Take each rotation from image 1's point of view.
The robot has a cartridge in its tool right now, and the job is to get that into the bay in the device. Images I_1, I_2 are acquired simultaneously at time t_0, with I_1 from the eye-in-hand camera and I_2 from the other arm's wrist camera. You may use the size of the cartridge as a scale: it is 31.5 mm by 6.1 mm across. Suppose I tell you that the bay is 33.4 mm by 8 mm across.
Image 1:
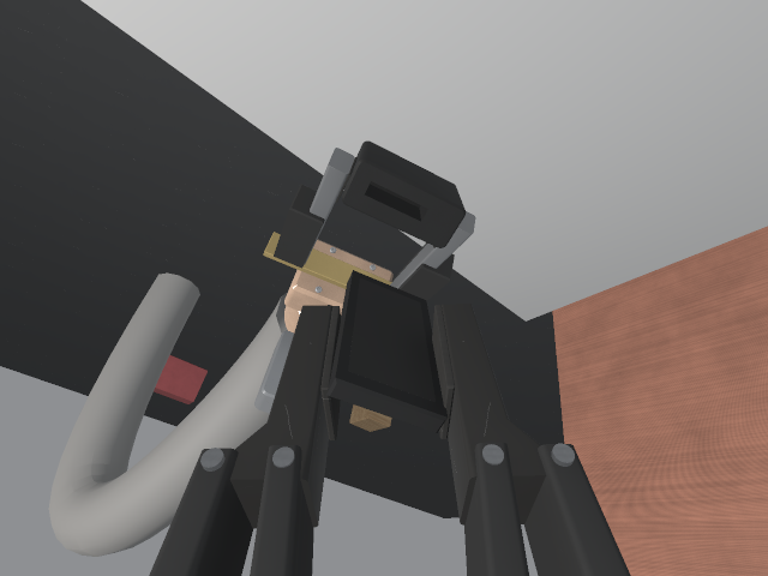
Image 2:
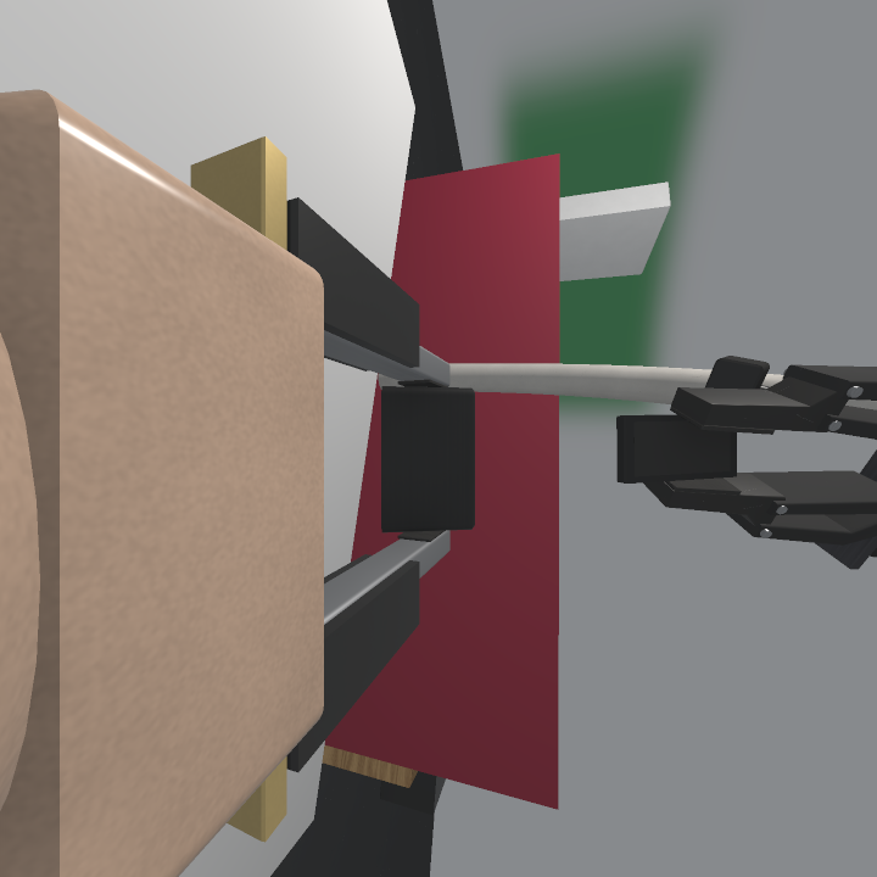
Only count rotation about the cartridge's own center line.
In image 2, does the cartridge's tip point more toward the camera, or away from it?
Toward

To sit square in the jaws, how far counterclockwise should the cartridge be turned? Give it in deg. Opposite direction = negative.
25.3

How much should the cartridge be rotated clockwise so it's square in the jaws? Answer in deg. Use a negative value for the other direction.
-25.3
